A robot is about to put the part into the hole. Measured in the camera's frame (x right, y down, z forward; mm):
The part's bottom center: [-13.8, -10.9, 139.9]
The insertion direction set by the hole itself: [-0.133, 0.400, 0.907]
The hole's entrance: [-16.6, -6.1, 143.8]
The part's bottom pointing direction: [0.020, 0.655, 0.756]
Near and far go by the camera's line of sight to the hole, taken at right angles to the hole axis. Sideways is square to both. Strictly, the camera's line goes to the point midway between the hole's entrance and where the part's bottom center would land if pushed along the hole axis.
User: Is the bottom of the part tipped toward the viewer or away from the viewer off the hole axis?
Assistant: toward
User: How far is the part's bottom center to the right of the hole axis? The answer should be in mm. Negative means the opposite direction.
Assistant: +2.0
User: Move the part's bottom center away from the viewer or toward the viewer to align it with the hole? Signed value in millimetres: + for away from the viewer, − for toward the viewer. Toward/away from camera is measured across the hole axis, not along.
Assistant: -2.9
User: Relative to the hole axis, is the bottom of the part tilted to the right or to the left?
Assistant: right
